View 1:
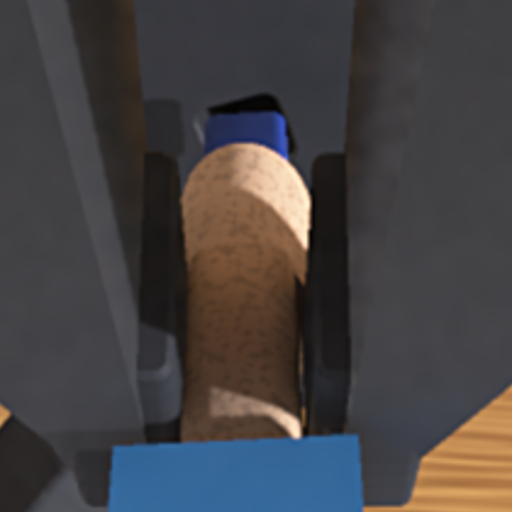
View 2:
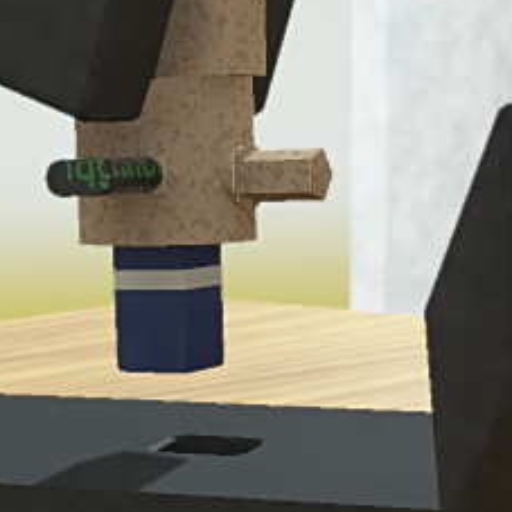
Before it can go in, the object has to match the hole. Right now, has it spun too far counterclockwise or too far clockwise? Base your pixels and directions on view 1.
clockwise

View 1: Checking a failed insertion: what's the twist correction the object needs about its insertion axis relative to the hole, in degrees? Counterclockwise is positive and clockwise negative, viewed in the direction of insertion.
14°

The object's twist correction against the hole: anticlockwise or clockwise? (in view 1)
The twist correction is anticlockwise.

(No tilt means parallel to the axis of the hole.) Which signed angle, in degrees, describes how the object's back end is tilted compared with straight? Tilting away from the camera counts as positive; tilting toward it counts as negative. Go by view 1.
-2°

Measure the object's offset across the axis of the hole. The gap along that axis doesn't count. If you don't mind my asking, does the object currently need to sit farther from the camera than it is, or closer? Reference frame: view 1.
farther

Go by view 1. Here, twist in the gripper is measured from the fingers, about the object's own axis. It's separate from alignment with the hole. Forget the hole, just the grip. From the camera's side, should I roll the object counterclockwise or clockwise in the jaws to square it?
clockwise

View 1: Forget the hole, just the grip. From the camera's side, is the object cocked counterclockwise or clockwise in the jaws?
counterclockwise
